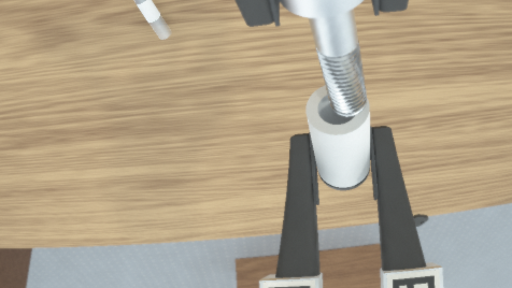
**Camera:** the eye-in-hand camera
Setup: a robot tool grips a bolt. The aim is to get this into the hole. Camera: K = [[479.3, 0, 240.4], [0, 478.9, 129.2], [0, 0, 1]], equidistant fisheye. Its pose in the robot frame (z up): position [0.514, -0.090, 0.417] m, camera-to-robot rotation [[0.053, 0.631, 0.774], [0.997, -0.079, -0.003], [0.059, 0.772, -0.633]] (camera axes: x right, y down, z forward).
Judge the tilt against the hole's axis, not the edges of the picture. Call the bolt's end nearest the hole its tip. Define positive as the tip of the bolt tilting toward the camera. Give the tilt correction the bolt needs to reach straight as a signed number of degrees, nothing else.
2
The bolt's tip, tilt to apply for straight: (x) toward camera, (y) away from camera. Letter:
x
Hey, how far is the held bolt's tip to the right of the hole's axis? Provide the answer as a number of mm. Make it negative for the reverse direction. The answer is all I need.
3.0
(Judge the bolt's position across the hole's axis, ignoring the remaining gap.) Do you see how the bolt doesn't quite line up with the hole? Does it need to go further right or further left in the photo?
It needs to go further left.
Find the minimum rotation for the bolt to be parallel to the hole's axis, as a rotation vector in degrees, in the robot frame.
[0, -2, -4]
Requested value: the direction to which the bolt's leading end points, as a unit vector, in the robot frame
[0.96, 0.25, -0.11]
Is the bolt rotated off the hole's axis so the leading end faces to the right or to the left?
right
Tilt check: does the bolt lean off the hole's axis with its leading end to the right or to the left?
right
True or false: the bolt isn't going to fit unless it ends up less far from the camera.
True
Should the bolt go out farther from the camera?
No
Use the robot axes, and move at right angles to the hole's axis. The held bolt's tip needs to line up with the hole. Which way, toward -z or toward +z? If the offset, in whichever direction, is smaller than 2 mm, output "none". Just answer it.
none
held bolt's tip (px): (348, 101)
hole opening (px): (337, 107)
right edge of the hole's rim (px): (357, 105)
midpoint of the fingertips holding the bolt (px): (325, 3)
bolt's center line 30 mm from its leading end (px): (332, 23)
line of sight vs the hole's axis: 36°
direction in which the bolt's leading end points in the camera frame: [0.29, 0.50, 0.81]
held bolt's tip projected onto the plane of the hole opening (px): (348, 104)
